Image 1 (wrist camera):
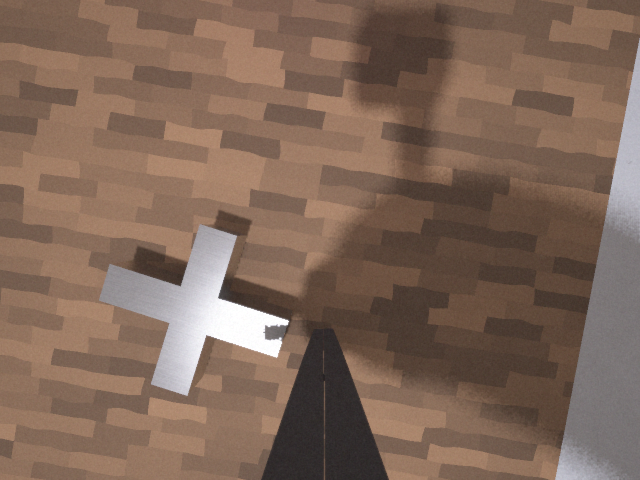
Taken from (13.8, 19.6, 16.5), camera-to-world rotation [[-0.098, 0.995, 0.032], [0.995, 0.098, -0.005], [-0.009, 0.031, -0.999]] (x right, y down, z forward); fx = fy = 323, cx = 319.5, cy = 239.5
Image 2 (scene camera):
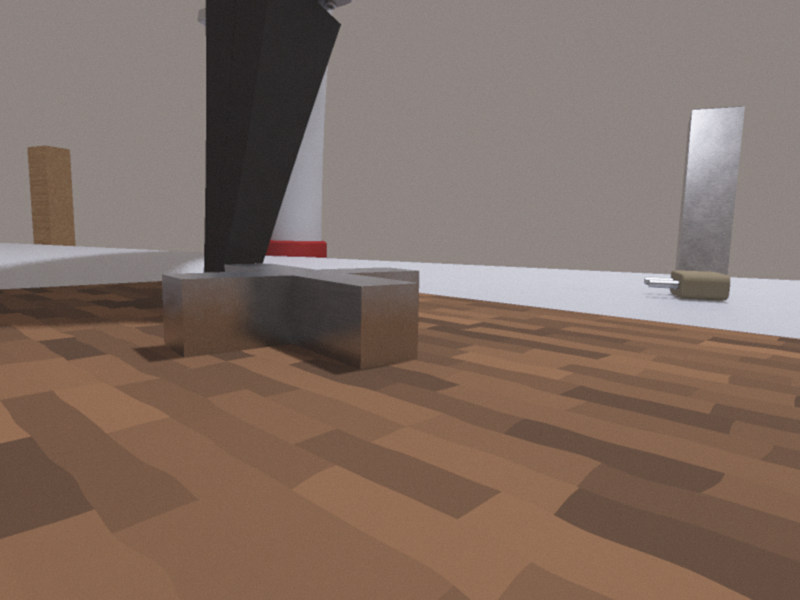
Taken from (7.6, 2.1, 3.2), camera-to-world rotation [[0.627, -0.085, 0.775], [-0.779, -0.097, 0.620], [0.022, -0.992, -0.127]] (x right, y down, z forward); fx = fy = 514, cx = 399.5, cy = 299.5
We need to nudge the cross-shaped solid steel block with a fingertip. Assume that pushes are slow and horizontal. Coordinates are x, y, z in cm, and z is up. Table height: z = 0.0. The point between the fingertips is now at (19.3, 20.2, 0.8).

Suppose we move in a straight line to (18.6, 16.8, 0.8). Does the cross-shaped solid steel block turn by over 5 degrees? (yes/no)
no

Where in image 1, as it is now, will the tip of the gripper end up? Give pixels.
(257, 323)

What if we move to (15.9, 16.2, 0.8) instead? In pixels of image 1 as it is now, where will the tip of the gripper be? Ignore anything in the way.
(248, 267)
